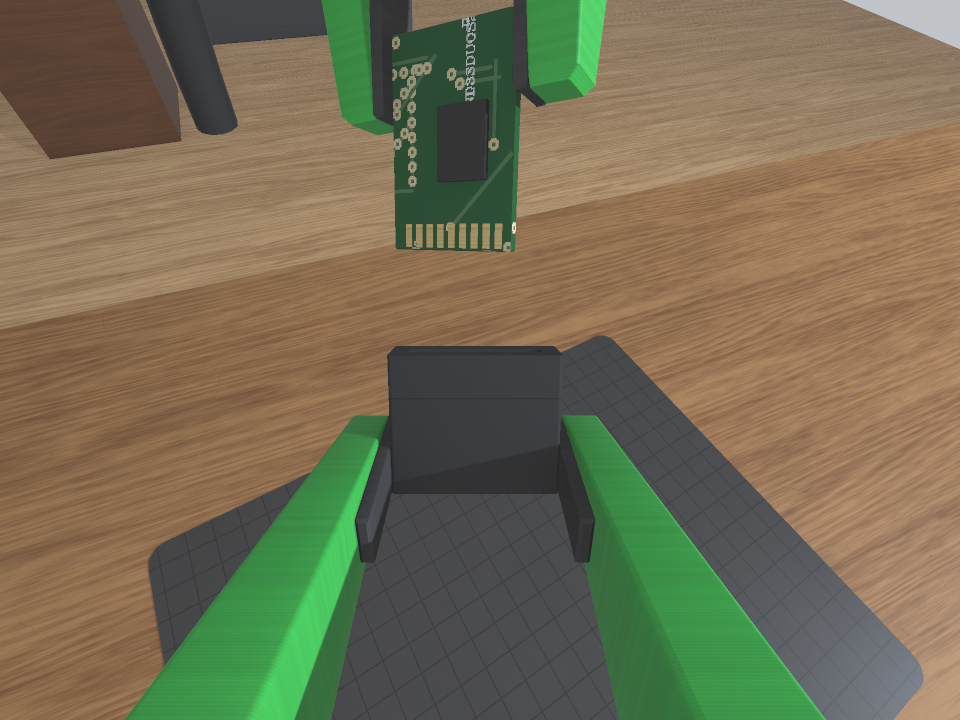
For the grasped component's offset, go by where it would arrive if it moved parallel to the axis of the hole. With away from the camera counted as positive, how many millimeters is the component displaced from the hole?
-3.0 mm
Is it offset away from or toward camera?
Toward
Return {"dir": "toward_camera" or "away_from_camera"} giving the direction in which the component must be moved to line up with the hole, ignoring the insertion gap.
{"dir": "away_from_camera"}
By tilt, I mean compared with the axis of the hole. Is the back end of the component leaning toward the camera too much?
Yes
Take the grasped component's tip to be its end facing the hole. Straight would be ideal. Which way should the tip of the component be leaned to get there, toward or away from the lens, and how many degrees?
Toward the lens, 2°
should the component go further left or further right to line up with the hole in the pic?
further right
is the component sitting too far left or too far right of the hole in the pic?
too far left
